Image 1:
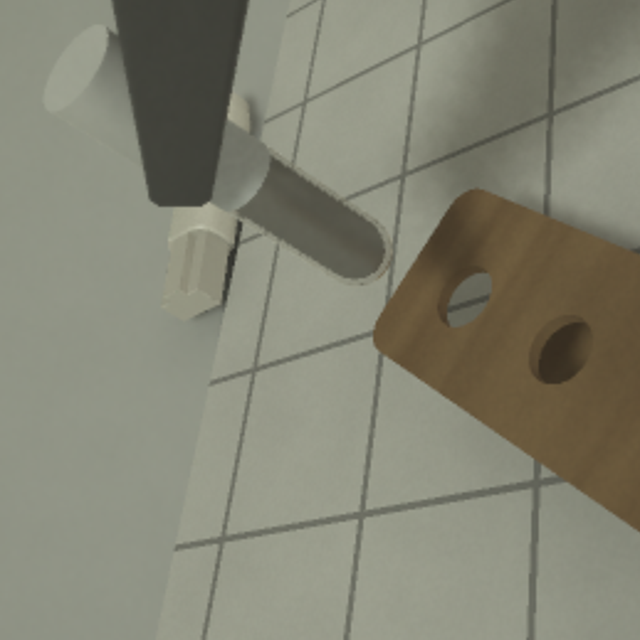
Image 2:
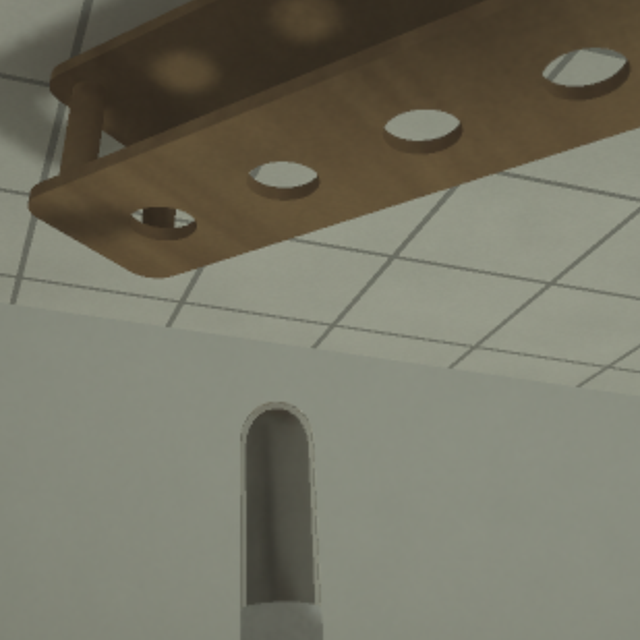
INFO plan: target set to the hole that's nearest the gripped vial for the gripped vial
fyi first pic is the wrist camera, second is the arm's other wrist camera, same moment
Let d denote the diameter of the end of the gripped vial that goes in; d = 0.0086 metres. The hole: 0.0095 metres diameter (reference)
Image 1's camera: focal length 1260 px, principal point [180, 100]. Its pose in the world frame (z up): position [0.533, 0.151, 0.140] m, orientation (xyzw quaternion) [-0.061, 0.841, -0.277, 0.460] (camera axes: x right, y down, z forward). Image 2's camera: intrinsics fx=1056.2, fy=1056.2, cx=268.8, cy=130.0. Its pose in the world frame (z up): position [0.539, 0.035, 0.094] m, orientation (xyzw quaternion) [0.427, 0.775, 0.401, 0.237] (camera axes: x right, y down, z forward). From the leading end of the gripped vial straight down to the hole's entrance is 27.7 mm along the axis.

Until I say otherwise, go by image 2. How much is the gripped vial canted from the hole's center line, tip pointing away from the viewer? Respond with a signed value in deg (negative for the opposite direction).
0

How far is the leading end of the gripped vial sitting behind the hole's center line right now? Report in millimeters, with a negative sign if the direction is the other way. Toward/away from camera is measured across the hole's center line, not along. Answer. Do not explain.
5.1

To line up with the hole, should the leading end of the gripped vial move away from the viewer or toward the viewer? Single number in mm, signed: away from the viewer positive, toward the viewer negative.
-5.1

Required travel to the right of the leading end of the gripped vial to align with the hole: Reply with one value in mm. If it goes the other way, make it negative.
0.3

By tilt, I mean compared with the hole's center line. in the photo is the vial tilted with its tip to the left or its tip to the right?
left
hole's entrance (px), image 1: [560, 349]
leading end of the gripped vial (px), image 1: [379, 265]
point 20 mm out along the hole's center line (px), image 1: [456, 275]
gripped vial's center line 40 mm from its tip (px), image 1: [120, 96]
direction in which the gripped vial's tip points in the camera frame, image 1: [0.74, 0.49, 0.46]
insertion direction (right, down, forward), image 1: [0.74, 0.52, 0.42]
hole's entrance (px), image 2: [283, 181]
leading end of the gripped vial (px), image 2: [276, 404]
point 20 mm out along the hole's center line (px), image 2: [280, 325]
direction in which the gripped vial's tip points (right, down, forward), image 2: [-0.02, -0.82, 0.57]
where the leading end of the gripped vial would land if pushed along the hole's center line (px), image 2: [280, 202]
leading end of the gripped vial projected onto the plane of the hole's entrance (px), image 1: [526, 366]

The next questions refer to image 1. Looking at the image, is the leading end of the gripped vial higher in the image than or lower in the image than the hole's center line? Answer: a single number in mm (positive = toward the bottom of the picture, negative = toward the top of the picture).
4.2

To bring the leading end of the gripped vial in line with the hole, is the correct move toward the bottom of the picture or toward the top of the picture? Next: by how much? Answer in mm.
up, 4.2 mm
